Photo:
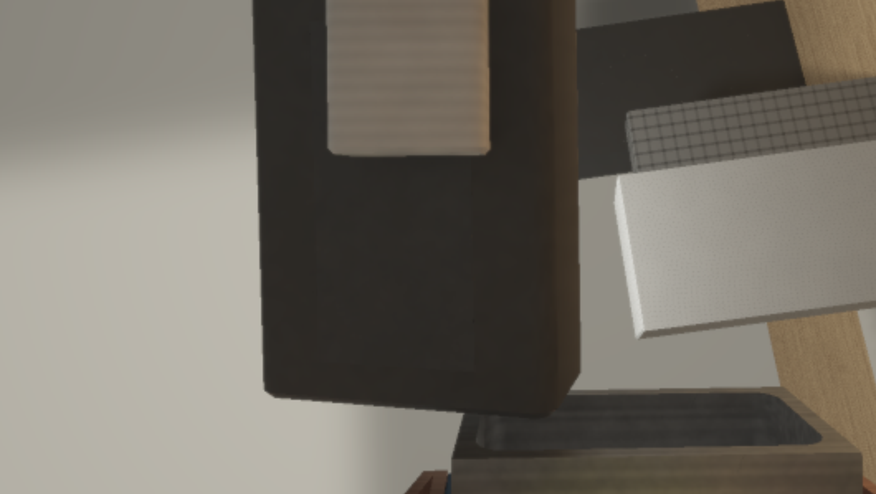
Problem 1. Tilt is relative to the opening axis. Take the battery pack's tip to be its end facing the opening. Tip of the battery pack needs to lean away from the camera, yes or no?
No
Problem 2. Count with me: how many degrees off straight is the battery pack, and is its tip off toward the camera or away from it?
2 degrees, away from the camera.
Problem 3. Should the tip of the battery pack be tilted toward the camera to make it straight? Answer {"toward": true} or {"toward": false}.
{"toward": true}
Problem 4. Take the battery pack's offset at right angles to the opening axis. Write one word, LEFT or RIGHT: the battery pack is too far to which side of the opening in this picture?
LEFT
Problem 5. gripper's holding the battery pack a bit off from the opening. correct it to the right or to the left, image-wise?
to the right
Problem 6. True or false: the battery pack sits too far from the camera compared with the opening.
True
